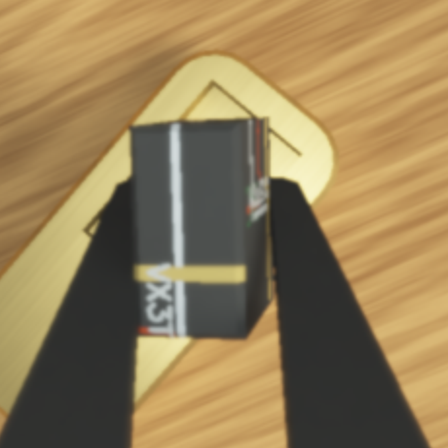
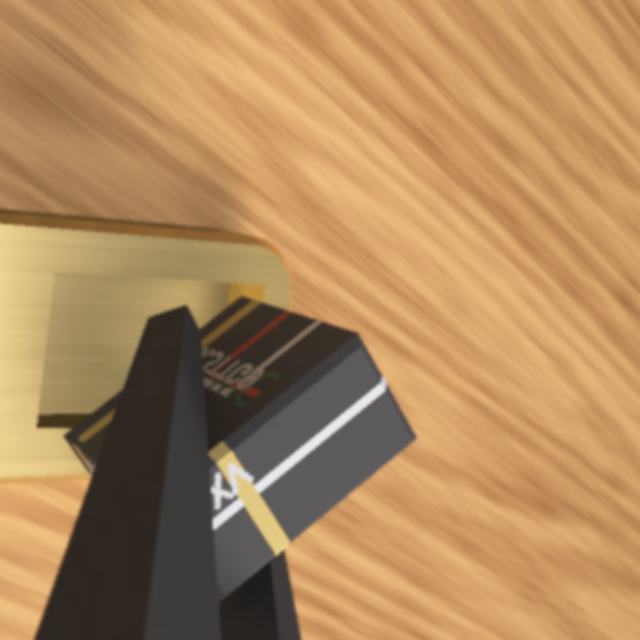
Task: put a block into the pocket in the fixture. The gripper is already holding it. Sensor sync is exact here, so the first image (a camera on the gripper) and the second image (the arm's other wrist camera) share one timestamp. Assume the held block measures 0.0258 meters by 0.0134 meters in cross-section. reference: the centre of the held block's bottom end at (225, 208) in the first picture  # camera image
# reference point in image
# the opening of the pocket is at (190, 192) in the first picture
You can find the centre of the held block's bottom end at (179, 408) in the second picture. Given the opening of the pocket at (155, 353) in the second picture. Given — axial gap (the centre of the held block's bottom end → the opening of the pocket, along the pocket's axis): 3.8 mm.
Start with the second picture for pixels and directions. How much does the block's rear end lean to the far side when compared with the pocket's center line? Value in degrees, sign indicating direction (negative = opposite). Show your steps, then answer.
Leading end at (179, 408)
20 mm back along its center line: (262, 454)
If it were straight, that would be at (297, 456)
The difference has a component of 29.7 px to the near side
At about 7.18 px/mm, that's 29.7 / 7.18 = 4.1 mm
Its rear end leans asin(4.1 / 20) = 12° that way, so its leading end points to the far side
Final answer: -12
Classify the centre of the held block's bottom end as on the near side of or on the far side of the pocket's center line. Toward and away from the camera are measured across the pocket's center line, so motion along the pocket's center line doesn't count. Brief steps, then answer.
Leading end at (179, 408), pocket at (155, 353)
Gap along the axis ≈ 3.8 mm
Pushed straight in, it lands at (159, 400)
Its miss has a component of 20.5 px to the far side
Scale that way ≈ 6.79 px/mm
Offset = 20.5 / 6.79 = 3.0 mm
Final answer: far side
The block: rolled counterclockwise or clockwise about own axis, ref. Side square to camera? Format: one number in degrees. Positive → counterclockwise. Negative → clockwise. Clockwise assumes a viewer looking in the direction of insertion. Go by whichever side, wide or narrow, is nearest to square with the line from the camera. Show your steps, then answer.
Across its leading end, its midline runs from (97, 473) to (259, 345)
Square to the camera, that would run from (128, 500) to (231, 316)
So it's rolled about 25° clockwise
Final answer: -25
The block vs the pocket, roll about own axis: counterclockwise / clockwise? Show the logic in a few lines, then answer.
Across its leading end, its midline runs from (97, 473) to (259, 345)
Matched to the pocket, that would run from (81, 404) to (272, 412)
So it's rolled about 41° counterclockwise
Final answer: counterclockwise
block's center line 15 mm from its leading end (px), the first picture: (204, 221)
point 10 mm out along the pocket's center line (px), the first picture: (185, 188)
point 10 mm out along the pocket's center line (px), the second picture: (209, 372)
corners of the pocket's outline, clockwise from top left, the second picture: (54, 272), (265, 284), (243, 424), (35, 428)
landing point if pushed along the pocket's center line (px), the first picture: (226, 209)
